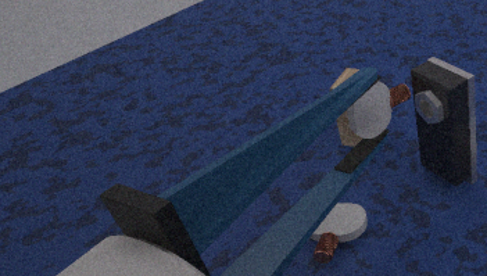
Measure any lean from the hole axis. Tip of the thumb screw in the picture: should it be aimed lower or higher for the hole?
higher
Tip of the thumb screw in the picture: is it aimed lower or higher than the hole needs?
lower
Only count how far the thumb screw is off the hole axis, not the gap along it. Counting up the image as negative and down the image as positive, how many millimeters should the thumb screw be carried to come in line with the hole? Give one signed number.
+14.0 mm
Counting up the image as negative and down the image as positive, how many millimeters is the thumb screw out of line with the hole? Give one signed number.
-14.0 mm
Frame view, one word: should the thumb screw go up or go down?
down
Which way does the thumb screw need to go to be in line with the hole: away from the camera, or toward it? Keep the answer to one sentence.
It needs to go toward the camera.
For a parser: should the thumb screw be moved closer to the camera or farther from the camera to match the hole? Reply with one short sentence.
It should be moved closer to the camera.
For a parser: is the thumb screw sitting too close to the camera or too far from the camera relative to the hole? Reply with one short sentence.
It is too far from the camera.
